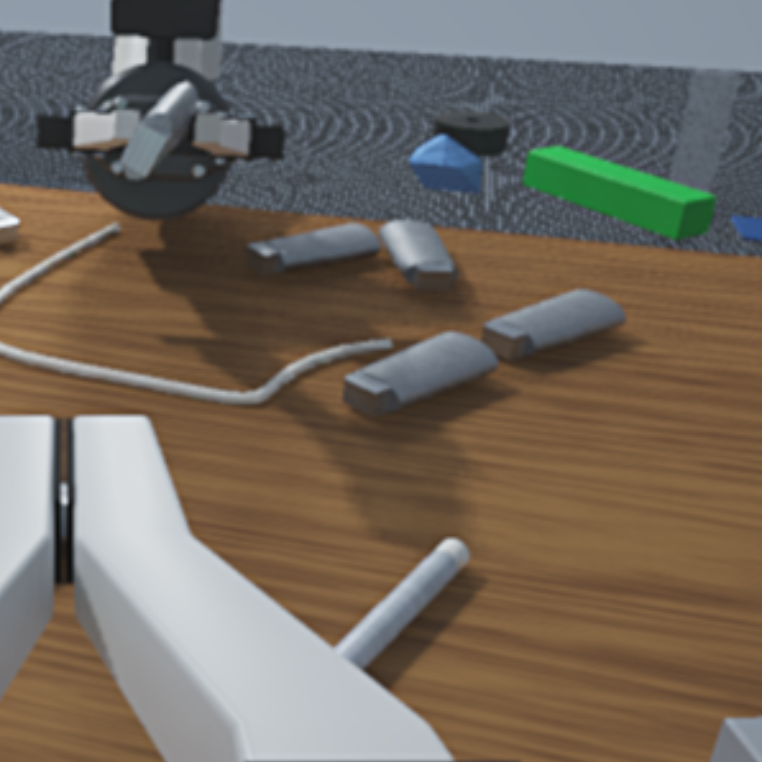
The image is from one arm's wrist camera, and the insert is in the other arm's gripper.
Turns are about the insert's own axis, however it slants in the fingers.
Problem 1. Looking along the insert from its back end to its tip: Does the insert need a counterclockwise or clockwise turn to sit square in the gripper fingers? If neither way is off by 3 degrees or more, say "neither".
clockwise
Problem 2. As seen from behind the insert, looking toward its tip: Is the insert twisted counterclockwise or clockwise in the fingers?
counterclockwise
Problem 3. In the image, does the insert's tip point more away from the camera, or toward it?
toward
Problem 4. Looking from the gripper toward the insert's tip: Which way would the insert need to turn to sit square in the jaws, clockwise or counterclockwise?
clockwise
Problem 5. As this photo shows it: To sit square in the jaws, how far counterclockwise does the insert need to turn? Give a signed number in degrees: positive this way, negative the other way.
26
